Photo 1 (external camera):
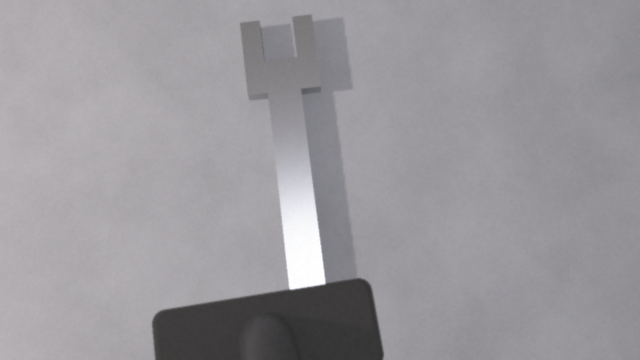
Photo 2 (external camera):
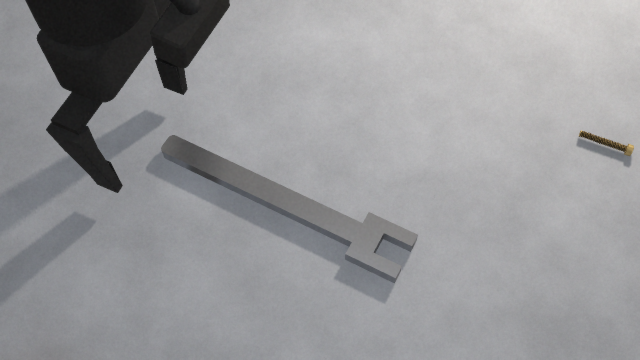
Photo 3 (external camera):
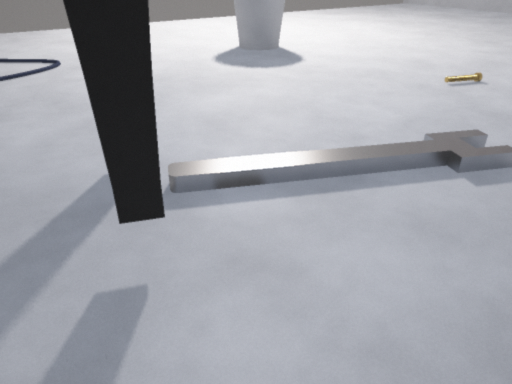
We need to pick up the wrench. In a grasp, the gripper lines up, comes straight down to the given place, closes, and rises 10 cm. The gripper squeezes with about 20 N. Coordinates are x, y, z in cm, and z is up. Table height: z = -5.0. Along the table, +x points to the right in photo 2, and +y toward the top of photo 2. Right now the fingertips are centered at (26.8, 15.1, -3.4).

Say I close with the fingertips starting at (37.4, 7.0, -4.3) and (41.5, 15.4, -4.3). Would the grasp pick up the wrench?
Yes
